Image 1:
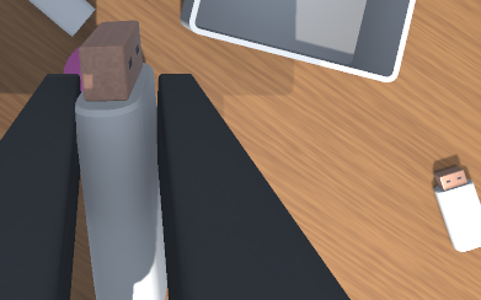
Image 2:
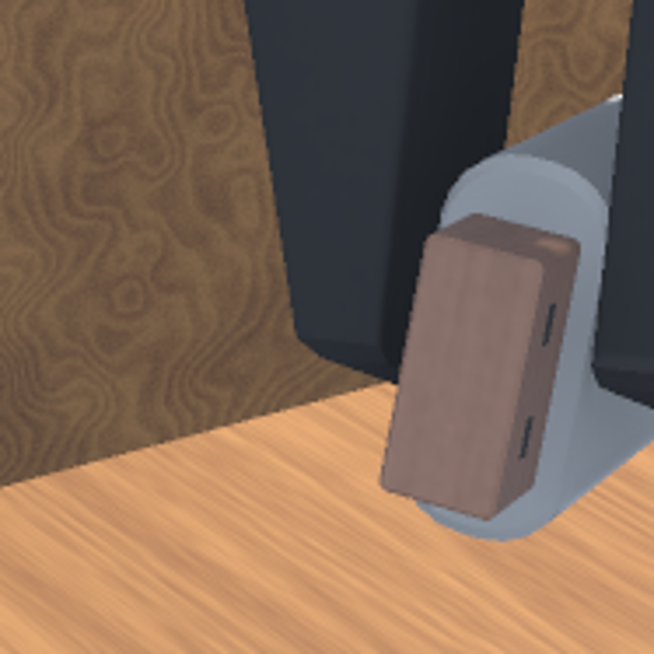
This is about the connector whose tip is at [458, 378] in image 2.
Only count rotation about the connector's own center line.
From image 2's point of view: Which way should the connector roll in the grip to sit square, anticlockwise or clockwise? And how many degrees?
11° anticlockwise
